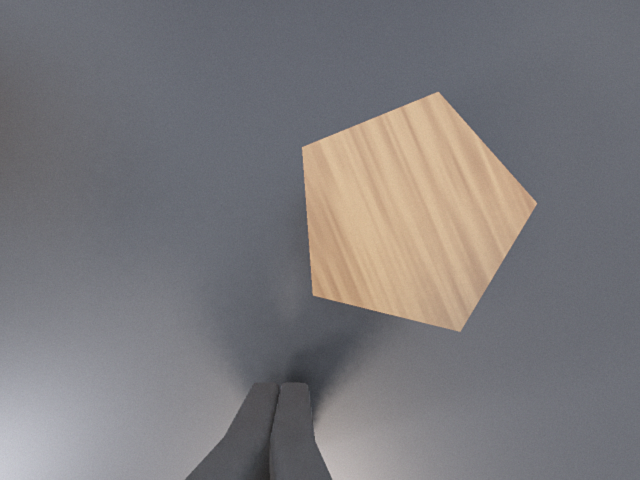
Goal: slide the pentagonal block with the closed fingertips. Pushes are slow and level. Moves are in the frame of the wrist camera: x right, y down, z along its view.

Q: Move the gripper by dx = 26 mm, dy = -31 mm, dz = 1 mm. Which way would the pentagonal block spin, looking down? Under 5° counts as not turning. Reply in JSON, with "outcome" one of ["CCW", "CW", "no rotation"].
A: {"outcome": "CCW"}

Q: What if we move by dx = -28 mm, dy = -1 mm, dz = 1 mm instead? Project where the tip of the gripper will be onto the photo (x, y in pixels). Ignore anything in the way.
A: (161, 415)
